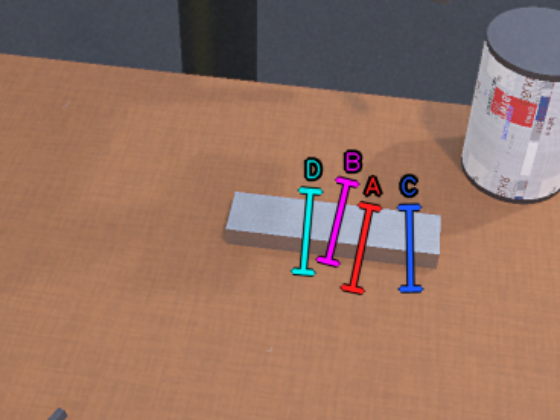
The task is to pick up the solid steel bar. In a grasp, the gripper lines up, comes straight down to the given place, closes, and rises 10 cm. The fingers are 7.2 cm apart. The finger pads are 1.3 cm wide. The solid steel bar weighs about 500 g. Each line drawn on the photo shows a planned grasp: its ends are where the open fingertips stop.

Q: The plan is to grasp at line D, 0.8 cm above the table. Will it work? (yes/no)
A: yes
